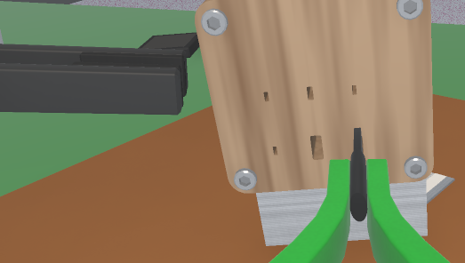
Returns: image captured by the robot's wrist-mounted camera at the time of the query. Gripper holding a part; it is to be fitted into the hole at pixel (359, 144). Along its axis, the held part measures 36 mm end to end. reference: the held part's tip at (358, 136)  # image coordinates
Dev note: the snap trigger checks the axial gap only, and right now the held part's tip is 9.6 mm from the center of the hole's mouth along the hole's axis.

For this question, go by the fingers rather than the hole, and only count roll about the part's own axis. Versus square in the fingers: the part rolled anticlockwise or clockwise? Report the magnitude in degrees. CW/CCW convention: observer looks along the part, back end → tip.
Anticlockwise, 5 degrees

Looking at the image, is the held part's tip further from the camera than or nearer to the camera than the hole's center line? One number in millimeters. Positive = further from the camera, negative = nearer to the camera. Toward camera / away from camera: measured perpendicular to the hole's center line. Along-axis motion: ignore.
-7

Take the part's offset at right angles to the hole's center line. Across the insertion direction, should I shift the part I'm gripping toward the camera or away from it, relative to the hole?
I should shift it away from the camera.
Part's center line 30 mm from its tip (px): (358, 192)
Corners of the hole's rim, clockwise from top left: (354, 136), (362, 135), (363, 153), (355, 153)
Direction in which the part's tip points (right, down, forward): [0.01, -0.48, 0.88]
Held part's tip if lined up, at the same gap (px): (359, 159)
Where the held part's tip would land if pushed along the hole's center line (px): (358, 122)
